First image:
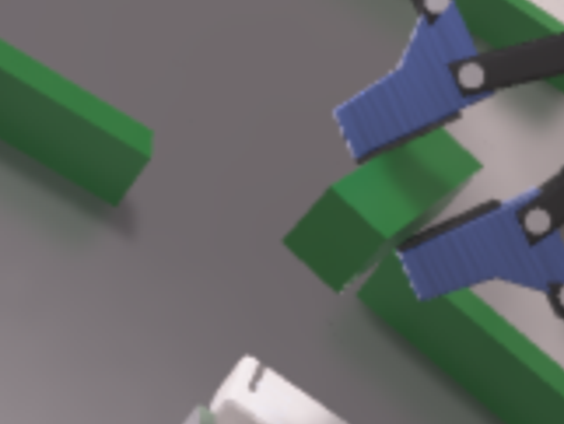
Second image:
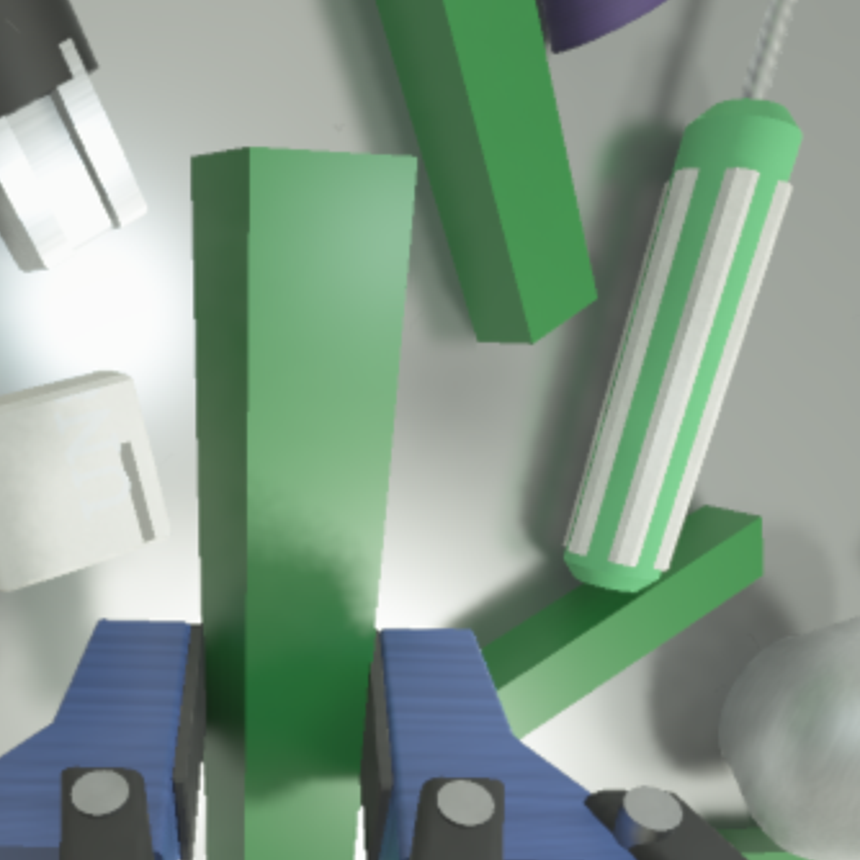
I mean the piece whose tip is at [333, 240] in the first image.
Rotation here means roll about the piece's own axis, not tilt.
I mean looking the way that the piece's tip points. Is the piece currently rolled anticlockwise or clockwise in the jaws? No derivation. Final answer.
clockwise
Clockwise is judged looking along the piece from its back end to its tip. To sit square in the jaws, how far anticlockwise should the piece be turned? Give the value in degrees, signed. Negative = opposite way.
23.2
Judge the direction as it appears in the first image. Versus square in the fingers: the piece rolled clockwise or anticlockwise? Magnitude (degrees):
23.2° anticlockwise
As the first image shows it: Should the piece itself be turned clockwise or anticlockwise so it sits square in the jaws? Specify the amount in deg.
23.2° clockwise
